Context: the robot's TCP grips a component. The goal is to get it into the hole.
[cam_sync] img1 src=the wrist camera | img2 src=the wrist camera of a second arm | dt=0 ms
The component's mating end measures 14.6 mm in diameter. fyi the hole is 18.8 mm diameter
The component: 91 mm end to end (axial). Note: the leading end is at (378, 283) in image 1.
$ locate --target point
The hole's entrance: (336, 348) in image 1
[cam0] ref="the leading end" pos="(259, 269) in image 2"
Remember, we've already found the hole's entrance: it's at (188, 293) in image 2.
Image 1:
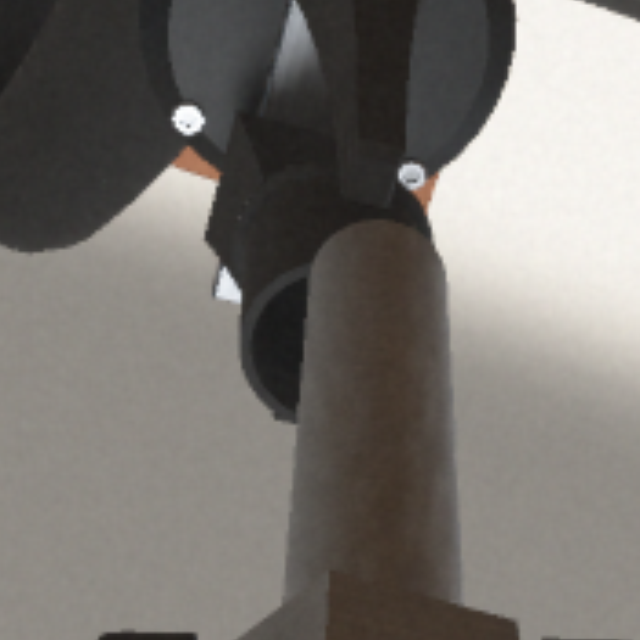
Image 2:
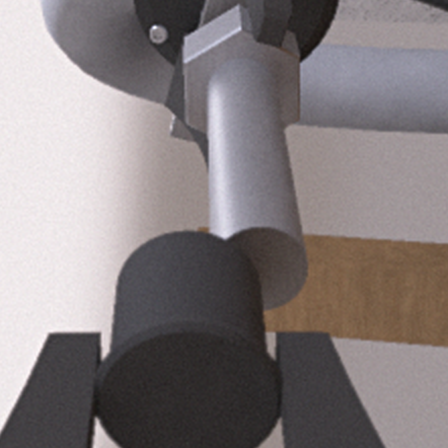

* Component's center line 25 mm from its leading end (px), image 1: (376, 396)
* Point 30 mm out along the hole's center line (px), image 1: (340, 495)
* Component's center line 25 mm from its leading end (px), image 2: (252, 196)
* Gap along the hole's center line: 3.7 mm
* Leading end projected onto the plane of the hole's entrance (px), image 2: (260, 283)
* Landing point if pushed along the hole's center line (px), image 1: (377, 268)

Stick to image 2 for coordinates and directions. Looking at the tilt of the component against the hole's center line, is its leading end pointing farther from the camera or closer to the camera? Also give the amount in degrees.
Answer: 2° closer

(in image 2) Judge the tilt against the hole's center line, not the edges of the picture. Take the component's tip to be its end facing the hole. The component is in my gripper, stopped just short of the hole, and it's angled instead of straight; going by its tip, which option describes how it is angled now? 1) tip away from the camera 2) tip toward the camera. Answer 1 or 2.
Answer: 2

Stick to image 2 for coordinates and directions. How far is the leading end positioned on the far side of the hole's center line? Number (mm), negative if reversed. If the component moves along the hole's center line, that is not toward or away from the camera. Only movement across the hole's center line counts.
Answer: -1.1

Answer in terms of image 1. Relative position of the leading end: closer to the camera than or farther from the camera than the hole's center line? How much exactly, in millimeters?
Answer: 9.5 mm closer

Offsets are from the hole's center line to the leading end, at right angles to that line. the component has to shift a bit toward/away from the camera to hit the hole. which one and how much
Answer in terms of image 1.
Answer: away, 9.5 mm
